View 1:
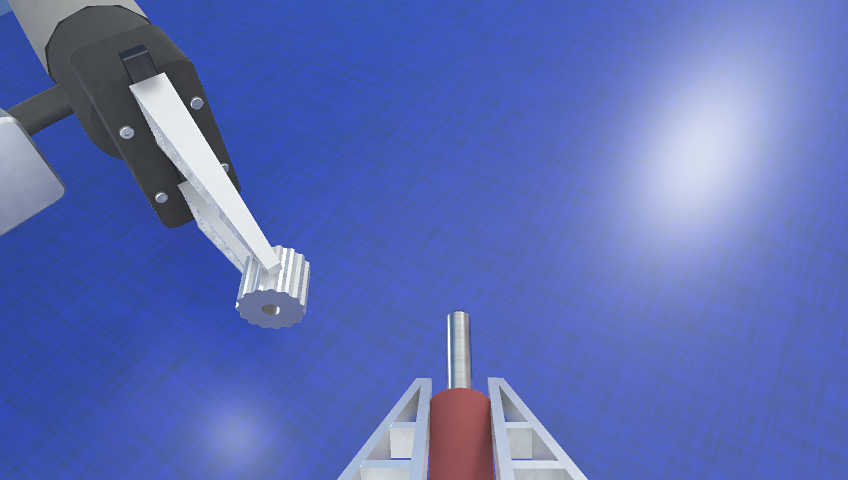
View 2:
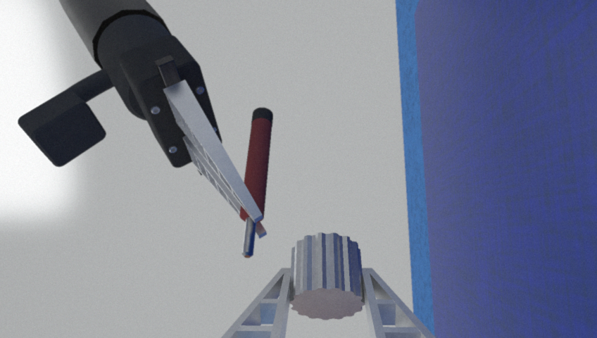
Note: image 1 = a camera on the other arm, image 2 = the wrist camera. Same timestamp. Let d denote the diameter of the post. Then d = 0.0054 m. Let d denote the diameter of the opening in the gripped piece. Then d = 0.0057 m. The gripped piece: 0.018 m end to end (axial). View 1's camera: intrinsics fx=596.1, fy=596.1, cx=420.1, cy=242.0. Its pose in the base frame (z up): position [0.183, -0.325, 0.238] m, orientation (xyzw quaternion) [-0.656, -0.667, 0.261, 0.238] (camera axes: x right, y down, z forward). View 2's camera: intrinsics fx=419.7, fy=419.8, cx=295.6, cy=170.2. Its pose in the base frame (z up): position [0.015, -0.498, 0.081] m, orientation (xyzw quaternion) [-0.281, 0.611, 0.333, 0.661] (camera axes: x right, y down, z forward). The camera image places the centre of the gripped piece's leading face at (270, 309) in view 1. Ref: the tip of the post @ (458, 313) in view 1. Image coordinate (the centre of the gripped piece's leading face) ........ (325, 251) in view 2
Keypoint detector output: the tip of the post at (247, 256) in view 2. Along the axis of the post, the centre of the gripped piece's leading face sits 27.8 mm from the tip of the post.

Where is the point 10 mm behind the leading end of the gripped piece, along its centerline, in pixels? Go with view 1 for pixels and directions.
(275, 284)
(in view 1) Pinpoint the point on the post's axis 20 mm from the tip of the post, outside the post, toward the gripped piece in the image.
(457, 248)
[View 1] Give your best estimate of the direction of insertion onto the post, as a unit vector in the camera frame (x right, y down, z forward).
[-0.03, 0.75, -0.66]
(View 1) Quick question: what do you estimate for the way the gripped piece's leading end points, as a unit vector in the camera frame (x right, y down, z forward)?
[0.03, 0.74, -0.67]
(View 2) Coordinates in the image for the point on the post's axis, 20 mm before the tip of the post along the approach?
(242, 298)
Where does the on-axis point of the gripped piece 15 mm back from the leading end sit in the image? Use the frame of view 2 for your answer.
(326, 296)
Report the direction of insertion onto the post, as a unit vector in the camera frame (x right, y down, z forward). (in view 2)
[0.03, -0.78, 0.62]
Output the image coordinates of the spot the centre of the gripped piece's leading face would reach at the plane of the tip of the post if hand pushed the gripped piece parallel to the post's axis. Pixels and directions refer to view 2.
(324, 180)
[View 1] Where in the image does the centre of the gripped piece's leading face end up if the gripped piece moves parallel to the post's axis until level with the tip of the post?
(251, 391)
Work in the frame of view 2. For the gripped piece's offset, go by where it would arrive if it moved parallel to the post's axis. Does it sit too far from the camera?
No.
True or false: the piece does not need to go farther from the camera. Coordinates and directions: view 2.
False
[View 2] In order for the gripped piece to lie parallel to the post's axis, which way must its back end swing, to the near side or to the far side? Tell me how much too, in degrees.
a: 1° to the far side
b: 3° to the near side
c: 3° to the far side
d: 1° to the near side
c
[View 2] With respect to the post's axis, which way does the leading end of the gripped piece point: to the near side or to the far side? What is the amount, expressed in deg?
far side, 3°
